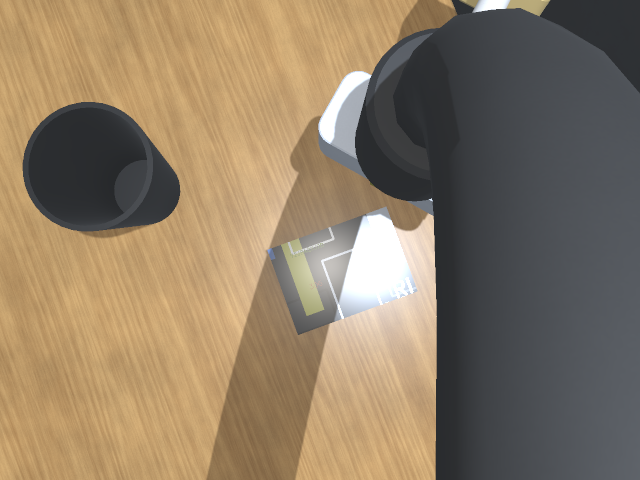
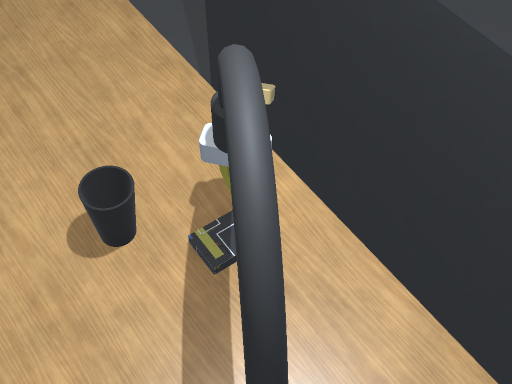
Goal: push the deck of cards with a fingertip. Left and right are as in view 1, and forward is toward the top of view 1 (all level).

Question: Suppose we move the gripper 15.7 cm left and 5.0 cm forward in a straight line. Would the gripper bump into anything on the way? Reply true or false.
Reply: false
